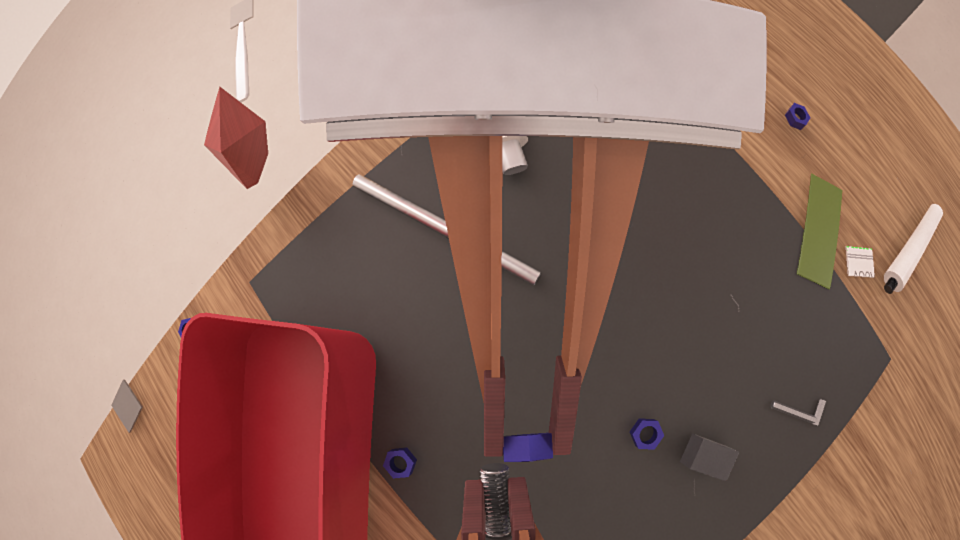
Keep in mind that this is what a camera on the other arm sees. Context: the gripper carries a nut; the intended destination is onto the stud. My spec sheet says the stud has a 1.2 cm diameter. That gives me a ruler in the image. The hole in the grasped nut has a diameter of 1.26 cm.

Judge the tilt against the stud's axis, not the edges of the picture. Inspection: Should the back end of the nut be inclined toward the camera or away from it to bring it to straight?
The back end should be inclined 14.3° toward the camera.
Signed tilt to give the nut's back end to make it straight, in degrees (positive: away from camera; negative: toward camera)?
-14.3°
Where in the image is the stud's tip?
(494, 467)
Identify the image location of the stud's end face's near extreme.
(494, 472)
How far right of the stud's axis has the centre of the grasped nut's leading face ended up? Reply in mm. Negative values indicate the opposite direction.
+13.6
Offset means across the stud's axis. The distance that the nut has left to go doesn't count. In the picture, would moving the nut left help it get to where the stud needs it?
Yes
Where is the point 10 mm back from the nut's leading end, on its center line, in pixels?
(526, 435)
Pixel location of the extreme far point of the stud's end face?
(494, 462)
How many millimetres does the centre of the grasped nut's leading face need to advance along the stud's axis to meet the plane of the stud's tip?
2.8 mm
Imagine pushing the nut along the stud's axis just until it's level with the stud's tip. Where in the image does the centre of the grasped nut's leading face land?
(528, 465)
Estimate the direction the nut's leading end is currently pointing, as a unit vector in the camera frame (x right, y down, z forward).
[0.05, 0.94, -0.33]
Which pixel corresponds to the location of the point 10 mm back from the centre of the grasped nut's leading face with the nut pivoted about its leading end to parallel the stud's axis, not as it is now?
(526, 436)
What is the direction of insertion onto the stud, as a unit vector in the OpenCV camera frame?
[0.06, 0.99, -0.09]
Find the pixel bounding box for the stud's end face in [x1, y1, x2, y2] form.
[480, 462, 508, 472]
